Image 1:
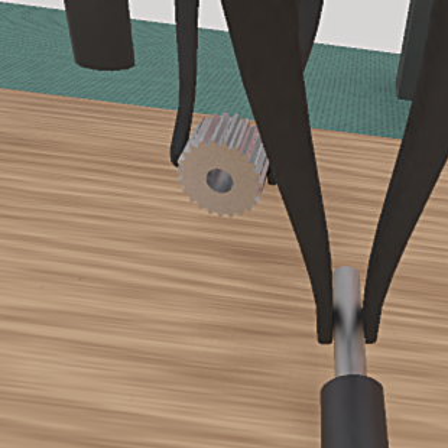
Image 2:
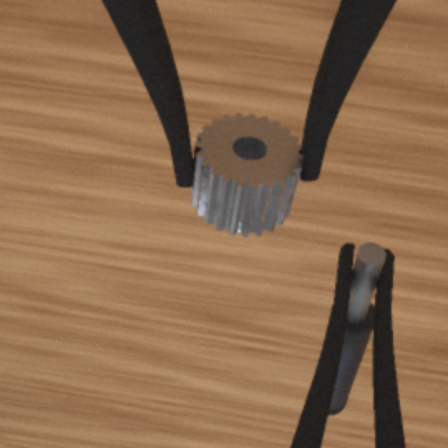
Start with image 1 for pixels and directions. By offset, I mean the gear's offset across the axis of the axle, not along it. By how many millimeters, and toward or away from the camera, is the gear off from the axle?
5 mm toward the camera.
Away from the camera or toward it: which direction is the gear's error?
Toward the camera.
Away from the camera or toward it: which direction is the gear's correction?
Away from the camera.
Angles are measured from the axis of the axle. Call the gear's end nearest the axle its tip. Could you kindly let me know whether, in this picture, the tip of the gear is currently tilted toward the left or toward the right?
The tip is tilted toward the left.
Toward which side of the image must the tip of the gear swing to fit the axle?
Right
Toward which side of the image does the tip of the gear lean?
Left
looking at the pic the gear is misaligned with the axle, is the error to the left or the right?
to the left
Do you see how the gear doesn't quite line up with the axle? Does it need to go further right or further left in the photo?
It needs to go further right.
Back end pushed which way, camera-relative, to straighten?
Toward the camera.
